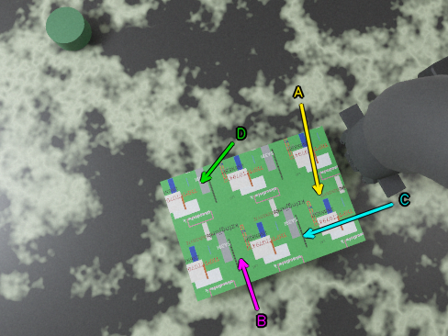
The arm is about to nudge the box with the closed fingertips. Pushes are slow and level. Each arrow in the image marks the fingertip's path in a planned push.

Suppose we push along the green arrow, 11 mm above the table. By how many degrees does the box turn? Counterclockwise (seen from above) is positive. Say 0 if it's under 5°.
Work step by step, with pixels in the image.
The push goes from (232, 143) to (202, 181).
In the image, it goes mostly down.
The center of mass is at (261, 211).
The push's line passes left of the center of mass.
Pushing down, left of the center of mass, turns it counterclockwise.
Answer: 15
